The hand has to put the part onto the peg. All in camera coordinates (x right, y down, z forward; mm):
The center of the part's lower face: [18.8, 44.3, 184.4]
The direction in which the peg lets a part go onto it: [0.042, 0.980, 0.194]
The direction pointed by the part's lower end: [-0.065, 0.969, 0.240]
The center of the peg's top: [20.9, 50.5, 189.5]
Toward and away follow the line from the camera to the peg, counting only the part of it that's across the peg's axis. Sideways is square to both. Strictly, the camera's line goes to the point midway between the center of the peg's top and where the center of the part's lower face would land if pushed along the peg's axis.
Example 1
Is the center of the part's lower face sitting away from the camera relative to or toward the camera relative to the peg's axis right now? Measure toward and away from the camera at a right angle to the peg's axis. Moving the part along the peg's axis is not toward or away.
toward

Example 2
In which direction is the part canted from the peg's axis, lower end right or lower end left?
left

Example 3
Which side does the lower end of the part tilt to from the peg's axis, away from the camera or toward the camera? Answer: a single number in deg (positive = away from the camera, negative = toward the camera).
2

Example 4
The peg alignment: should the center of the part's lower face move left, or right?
right
